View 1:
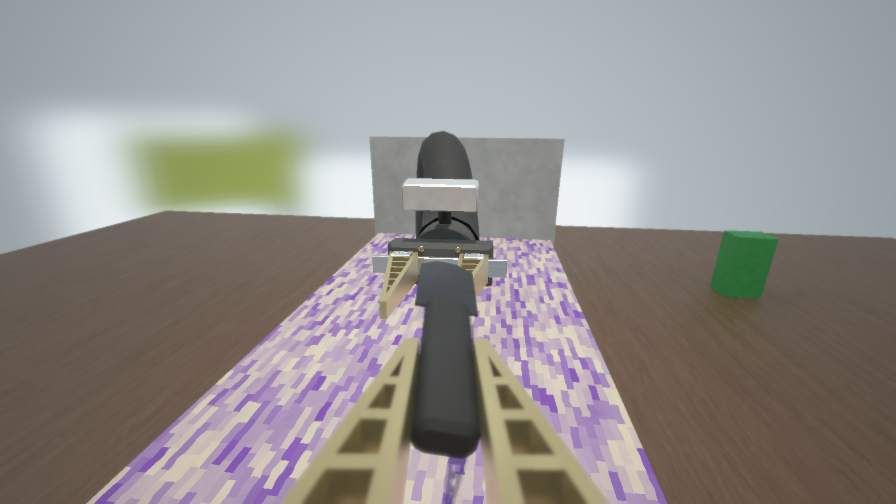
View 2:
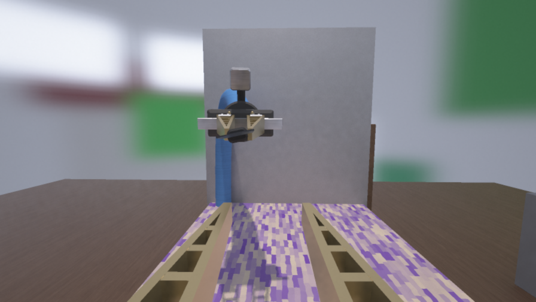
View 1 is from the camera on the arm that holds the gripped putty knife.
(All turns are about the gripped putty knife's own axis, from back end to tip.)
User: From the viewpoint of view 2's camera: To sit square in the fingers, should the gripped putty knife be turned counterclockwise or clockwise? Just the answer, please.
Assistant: Clockwise
